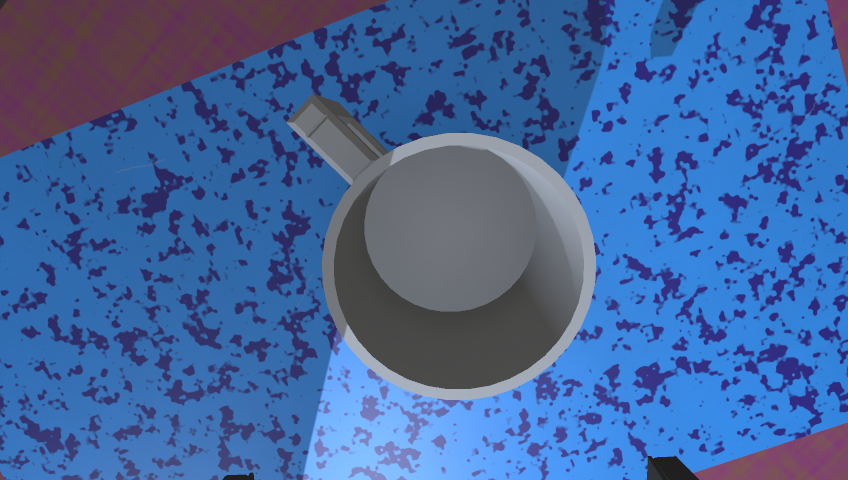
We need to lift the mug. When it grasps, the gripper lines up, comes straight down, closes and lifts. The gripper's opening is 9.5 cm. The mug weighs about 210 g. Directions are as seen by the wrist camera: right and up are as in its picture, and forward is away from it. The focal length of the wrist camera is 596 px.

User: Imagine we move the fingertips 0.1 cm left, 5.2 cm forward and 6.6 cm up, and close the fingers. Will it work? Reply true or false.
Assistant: true

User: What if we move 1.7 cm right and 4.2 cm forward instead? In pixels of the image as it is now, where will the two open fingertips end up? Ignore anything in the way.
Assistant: (346, 431) and (651, 418)
